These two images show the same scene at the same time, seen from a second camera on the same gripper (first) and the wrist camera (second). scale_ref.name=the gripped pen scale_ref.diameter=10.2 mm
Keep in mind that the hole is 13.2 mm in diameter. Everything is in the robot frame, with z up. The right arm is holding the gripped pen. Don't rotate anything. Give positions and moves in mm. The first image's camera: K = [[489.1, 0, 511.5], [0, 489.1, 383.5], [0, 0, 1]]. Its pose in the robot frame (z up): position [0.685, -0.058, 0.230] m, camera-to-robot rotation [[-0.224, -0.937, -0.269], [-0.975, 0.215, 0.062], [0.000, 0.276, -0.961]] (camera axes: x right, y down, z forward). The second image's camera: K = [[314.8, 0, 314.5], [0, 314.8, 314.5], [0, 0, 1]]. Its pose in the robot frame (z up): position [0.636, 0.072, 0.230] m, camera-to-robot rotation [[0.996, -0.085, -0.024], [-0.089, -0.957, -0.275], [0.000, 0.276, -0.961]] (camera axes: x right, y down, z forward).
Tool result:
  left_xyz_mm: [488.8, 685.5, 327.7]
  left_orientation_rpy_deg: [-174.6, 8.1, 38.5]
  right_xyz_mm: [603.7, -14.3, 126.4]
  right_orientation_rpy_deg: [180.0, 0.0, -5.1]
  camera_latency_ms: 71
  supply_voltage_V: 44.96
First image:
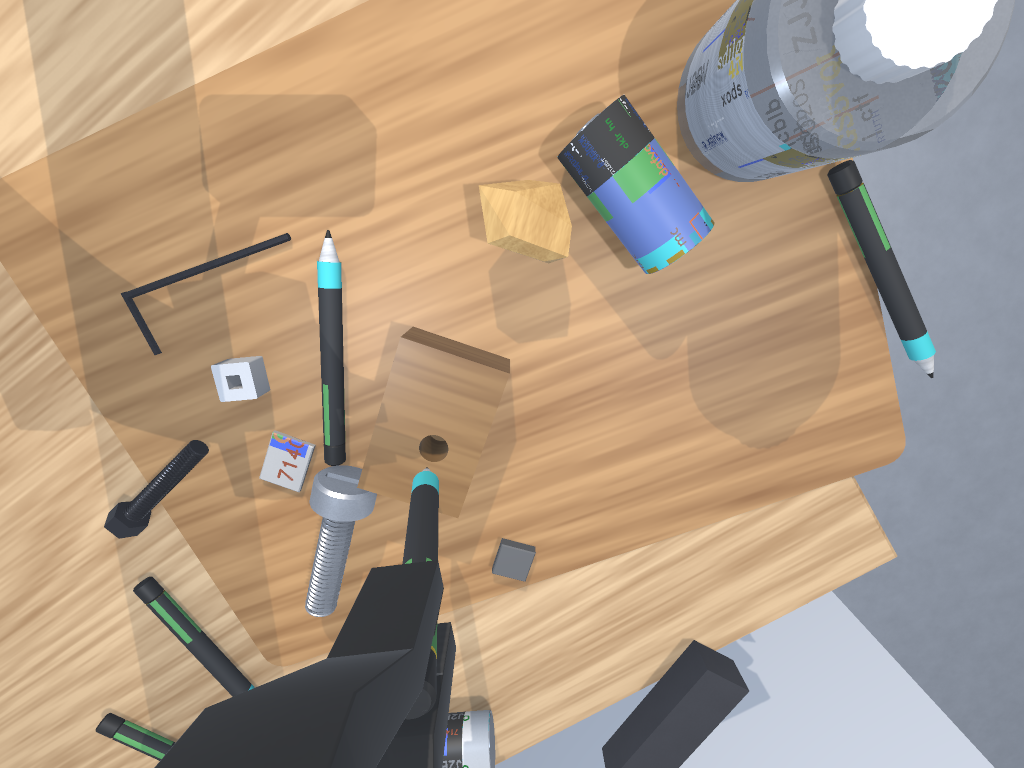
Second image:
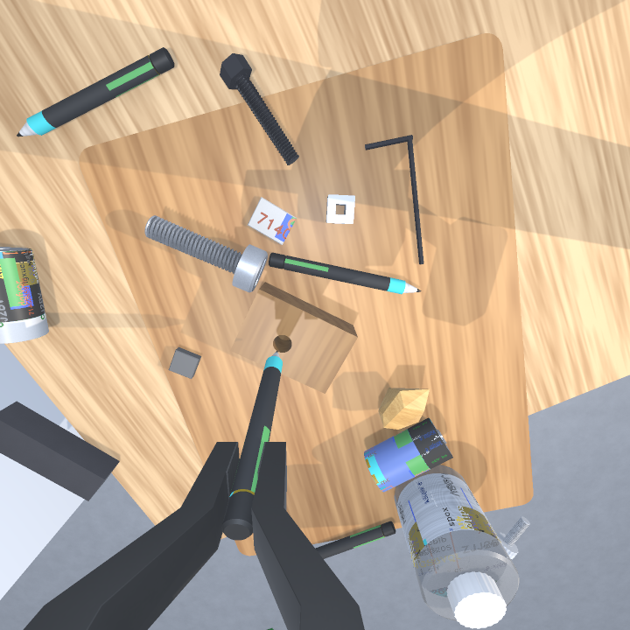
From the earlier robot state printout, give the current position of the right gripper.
[603.7, -14.3, 126.4]
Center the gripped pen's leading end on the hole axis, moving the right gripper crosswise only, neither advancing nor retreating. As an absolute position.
[605.6, -15.3, 126.4]
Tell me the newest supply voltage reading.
44.96 V
